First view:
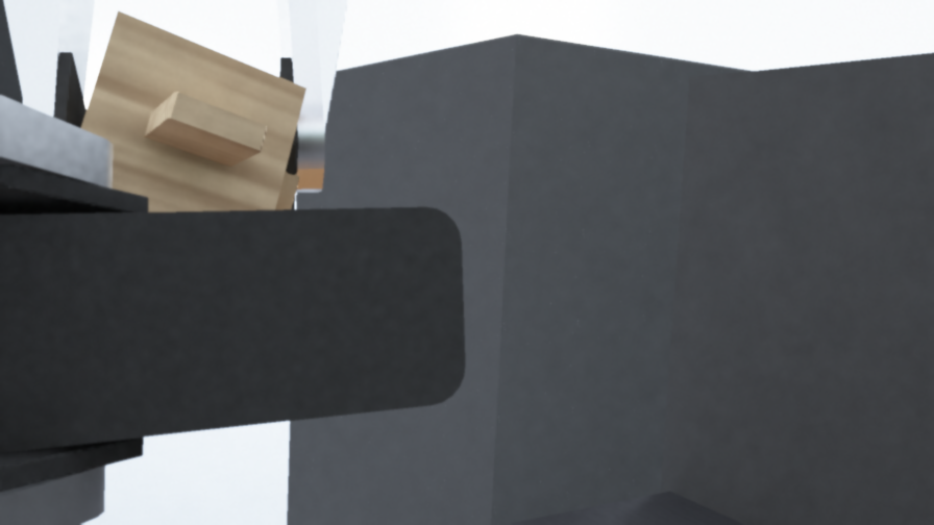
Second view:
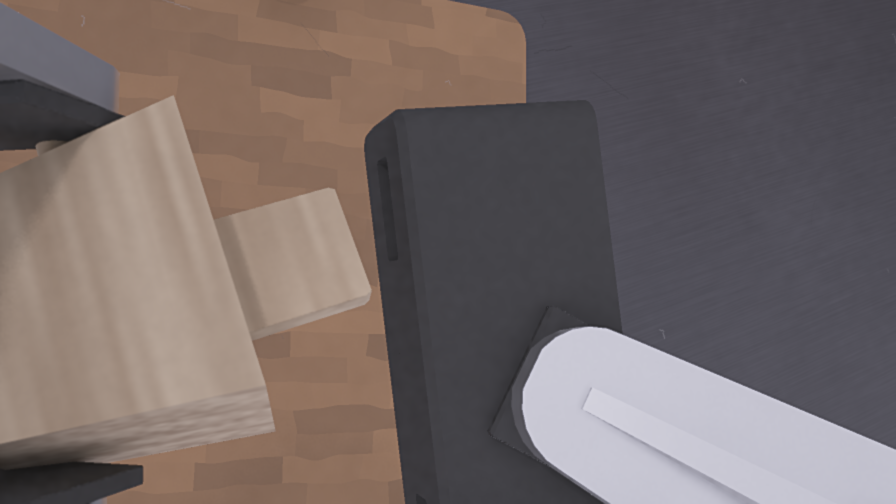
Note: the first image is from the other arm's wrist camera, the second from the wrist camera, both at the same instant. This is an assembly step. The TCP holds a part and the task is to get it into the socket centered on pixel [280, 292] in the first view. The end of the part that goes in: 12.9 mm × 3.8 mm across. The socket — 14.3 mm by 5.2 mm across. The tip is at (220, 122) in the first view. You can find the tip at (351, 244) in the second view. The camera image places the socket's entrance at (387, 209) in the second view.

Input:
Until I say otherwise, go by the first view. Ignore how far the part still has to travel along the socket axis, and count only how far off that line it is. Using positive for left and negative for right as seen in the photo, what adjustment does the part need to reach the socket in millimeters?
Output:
-6 mm
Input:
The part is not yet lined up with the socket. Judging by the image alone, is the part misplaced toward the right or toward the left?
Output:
Toward the left
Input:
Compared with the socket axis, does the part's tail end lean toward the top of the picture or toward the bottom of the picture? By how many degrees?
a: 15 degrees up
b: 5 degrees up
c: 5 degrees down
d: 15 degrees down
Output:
c
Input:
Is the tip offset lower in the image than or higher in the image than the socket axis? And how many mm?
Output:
higher, 22 mm
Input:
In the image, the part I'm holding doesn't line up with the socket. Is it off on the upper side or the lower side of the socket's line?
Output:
upper
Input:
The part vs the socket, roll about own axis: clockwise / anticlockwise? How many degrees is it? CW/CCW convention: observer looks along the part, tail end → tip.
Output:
anticlockwise, 18 degrees
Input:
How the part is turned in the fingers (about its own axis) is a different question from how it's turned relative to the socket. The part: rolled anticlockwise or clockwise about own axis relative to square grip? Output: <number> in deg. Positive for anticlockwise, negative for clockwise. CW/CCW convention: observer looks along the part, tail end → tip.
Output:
+17
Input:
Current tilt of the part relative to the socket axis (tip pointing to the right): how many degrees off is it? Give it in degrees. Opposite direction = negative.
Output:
+10
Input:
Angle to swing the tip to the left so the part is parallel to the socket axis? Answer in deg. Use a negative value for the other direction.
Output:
+10
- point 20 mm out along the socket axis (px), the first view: (255, 284)
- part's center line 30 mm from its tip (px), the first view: (164, 158)
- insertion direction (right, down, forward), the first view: [0.38, 0.02, -0.93]
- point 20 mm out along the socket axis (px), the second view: (240, 223)
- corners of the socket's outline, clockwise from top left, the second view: (376, 161), (386, 155), (398, 260), (388, 261)
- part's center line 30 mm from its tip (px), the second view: (66, 330)
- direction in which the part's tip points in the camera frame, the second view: [0.92, -0.29, 0.26]
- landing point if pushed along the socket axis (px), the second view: (445, 234)
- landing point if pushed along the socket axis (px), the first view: (230, 110)
